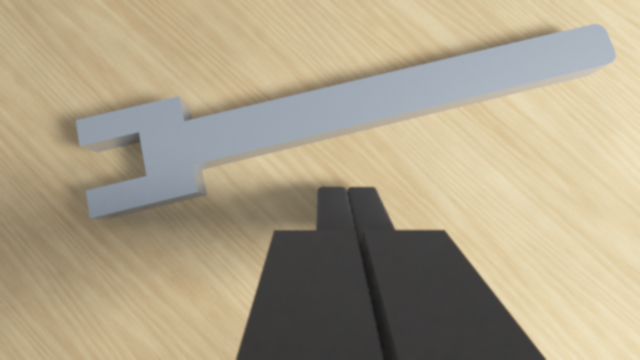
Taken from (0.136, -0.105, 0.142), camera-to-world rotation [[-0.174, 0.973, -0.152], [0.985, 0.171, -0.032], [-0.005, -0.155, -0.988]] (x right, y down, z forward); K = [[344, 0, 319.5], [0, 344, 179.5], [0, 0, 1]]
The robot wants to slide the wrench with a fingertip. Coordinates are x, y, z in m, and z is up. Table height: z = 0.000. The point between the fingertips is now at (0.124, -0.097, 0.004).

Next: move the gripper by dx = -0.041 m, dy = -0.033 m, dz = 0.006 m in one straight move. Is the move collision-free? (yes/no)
no

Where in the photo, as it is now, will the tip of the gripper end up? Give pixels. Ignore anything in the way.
(283, 90)

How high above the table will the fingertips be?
0.010 m
